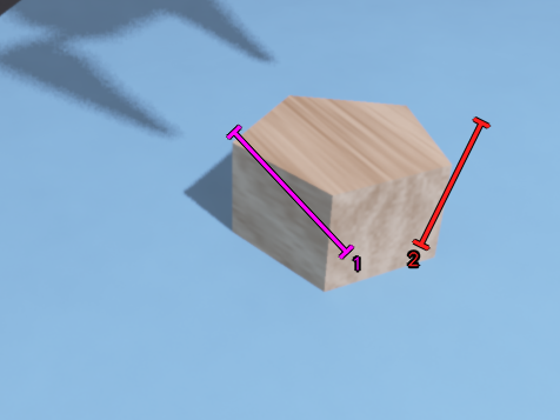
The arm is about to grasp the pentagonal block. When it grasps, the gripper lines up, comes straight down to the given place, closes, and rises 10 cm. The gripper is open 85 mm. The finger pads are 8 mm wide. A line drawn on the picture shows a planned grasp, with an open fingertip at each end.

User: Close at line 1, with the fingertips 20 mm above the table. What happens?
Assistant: It's held firmly, and lifts cleanly.
